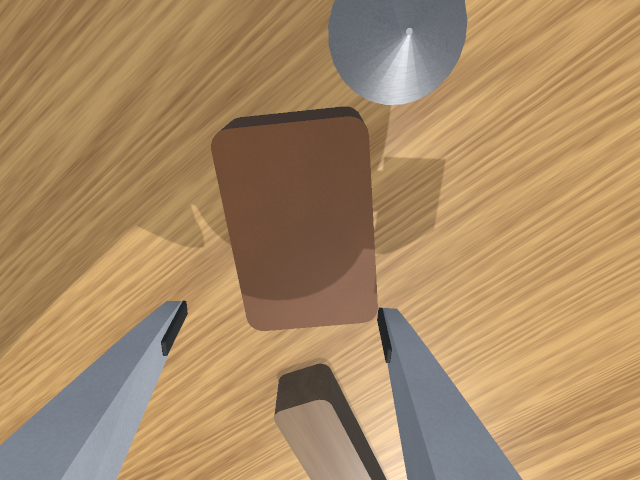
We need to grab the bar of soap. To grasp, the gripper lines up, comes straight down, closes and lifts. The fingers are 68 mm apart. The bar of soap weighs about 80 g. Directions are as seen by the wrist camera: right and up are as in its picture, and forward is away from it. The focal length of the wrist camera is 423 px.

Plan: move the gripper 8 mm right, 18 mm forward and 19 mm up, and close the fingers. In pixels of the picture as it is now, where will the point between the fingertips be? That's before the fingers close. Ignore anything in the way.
(306, 254)

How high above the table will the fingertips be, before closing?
13 mm

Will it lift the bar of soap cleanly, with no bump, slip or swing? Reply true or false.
true

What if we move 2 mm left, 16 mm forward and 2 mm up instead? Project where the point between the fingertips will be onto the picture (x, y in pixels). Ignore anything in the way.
(280, 298)

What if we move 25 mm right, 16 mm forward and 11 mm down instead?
(349, 331)

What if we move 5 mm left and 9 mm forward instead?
(272, 306)

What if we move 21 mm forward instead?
(287, 301)
